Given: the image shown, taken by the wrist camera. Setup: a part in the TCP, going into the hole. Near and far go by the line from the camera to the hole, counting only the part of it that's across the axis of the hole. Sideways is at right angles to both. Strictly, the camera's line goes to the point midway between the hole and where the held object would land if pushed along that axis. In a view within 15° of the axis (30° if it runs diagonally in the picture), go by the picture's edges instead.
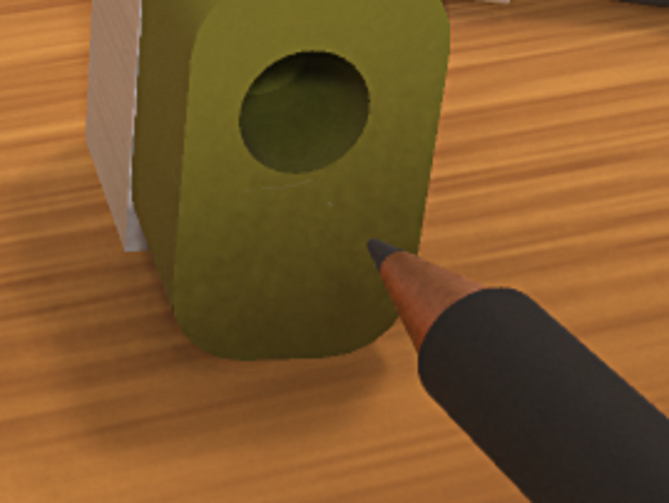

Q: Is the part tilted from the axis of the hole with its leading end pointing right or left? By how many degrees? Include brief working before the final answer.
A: Leading end at x=372, y=243
30 mm back along its center line: x=522, y=388
If it were straight, that would be at x=464, y=396
The difference has a component of 53.8 px right
At about 11.9 px/mm, that's 53.8 / 11.9 = 4.5 mm
Its back end leans asin(4.5 / 30) = 9° that way, so its leading end points left
=> Left, 9°
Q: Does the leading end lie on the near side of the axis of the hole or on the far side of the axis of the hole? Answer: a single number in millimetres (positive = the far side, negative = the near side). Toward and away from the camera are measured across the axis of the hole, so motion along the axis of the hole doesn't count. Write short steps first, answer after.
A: Leading end at x=372, y=243, hole at x=304, y=113
Gap along the axis ≈ 29.6 mm
Pushed straight in, it lands at x=302, y=129
Its miss has a component of 12.4 px to the far side
Scale that way ≈ 7.77 px/mm
Offset = 12.4 / 7.77 = 1.6 mm
=> 1.6
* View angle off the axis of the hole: 27°
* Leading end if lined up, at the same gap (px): x=374, y=226
